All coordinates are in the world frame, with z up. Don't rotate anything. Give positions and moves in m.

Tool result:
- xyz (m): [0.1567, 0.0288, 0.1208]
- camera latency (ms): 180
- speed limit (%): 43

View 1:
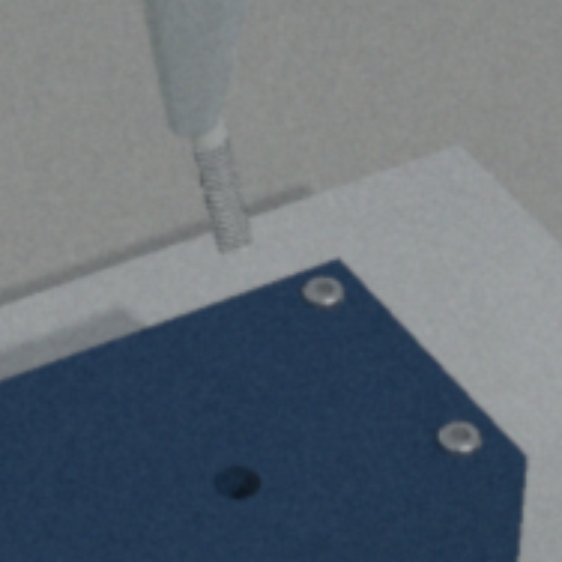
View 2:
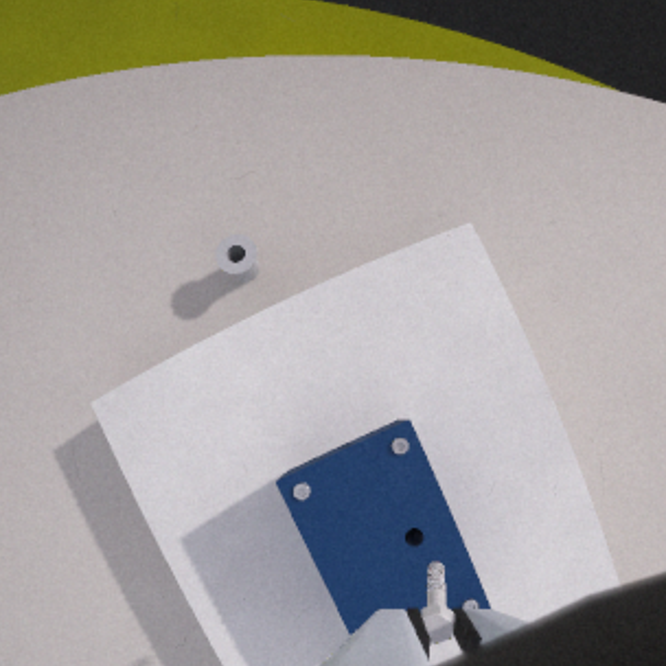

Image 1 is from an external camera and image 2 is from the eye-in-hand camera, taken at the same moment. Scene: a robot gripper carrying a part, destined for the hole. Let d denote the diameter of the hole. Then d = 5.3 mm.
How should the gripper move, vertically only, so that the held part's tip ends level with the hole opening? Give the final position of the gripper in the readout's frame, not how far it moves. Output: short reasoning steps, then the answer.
Now at [0.1567, 0.0288, 0.1208]
Move by [0.0000, 0.0000, -0.0338]
x: 0.1567 + 0.0000 = 0.1567
y: 0.0288 + 0.0000 = 0.0288
z: 0.1208 - 0.0338 = 0.0870
Final answer: [0.1567, 0.0288, 0.0870]

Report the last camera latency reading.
180 ms

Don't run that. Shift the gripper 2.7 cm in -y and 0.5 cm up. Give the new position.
[0.1567, 0.0018, 0.1258]
